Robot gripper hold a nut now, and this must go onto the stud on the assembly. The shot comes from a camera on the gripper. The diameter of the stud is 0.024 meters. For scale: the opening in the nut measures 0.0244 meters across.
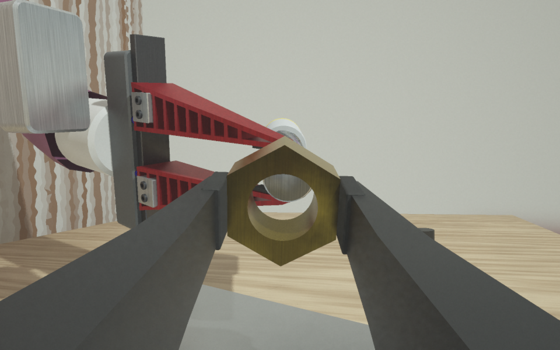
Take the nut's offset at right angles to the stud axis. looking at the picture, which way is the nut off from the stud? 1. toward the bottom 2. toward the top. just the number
1
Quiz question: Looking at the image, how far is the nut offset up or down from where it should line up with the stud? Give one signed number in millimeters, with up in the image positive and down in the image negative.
-1.3 mm
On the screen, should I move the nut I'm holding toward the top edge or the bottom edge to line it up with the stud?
top
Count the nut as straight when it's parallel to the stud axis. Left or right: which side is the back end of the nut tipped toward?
Left
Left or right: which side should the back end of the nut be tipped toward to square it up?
Right
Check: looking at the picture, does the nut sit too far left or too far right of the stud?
Too far left
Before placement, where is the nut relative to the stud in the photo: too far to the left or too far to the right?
It's too far to the left.
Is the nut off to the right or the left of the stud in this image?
The left
